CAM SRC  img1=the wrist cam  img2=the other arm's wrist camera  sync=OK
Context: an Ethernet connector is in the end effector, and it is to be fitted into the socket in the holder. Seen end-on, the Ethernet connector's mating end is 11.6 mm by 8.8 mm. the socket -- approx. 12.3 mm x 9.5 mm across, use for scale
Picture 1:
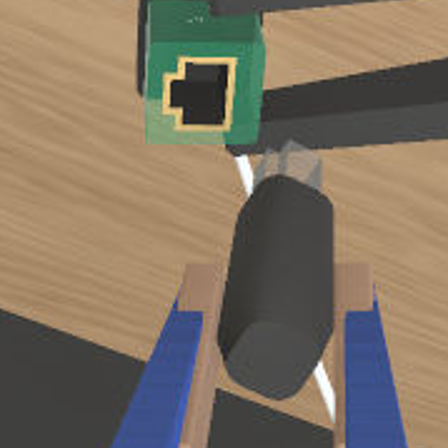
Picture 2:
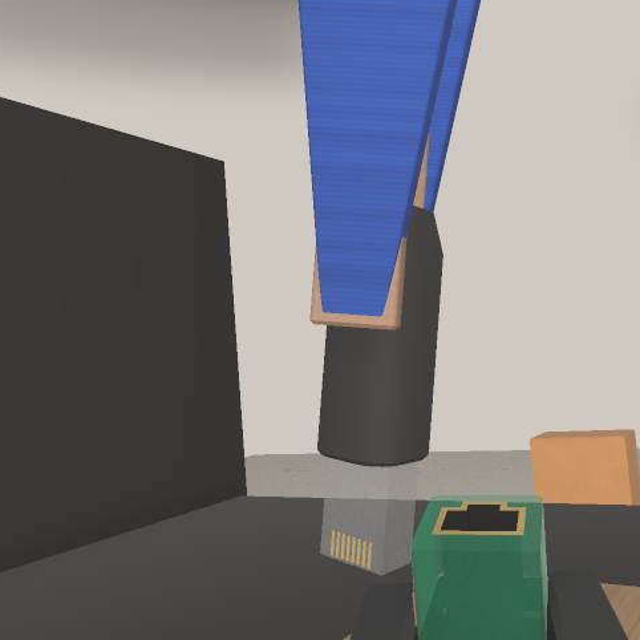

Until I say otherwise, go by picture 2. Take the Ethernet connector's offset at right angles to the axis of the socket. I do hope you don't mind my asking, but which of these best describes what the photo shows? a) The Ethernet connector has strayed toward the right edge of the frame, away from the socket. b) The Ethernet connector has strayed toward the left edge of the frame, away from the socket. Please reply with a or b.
b

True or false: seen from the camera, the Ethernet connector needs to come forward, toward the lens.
False

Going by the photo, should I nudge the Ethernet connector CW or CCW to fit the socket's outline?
Nudge it 25° CCW.

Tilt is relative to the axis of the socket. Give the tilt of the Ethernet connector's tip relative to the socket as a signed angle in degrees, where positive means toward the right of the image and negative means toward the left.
-9°

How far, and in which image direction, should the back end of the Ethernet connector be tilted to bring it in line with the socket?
9° to the left

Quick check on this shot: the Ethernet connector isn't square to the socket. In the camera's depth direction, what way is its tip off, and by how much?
Toward the camera, 9°

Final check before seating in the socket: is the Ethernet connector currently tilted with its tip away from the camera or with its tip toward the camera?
It is tilted with its tip 9° toward the camera.

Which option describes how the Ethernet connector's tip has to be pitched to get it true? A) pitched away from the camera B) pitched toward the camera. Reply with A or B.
A
